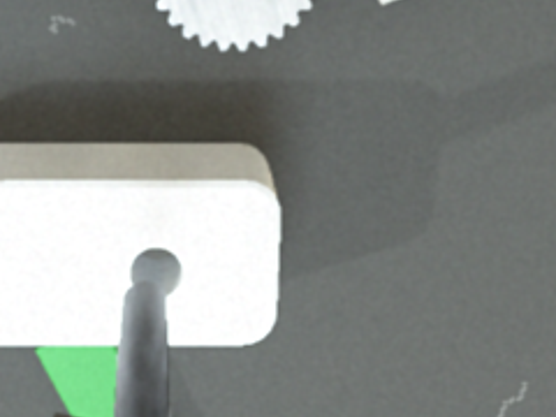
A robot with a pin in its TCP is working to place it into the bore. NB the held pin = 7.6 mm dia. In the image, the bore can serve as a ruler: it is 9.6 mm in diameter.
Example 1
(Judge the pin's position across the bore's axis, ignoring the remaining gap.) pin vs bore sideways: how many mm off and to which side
1.8 mm, left
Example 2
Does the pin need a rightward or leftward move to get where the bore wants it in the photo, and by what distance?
Rightward, 1.8 mm
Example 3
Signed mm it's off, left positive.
1.8 mm
